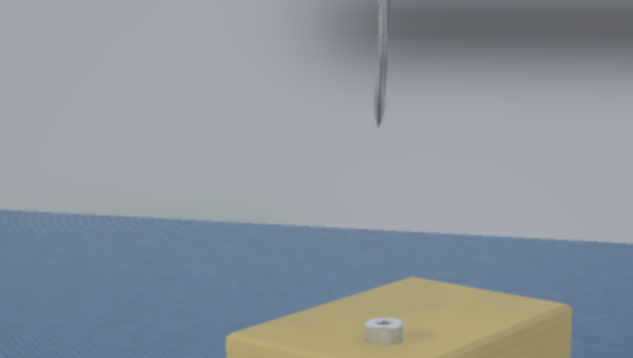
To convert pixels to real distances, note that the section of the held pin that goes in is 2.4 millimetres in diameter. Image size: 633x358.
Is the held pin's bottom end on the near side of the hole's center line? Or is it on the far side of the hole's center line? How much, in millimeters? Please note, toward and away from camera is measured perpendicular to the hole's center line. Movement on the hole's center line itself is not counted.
Near side, 6.3 mm

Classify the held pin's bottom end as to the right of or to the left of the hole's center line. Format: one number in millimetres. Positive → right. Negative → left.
-1.1

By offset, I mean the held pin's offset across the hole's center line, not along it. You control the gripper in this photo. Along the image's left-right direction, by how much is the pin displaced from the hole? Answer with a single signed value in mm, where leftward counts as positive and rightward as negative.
+1.1 mm

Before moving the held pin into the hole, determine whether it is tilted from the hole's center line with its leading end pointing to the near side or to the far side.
Far side

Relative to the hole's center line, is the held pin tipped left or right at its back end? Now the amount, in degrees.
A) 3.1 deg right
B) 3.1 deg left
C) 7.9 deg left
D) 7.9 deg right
A

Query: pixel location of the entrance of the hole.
[384, 322]

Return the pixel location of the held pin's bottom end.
[378, 127]

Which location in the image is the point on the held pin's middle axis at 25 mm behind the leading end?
[383, 19]

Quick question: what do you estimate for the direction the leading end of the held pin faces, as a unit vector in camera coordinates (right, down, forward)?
[-0.07, 0.83, 0.56]

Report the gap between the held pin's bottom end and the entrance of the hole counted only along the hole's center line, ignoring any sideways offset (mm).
47.5 mm

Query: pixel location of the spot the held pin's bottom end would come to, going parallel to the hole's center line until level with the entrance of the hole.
[379, 329]
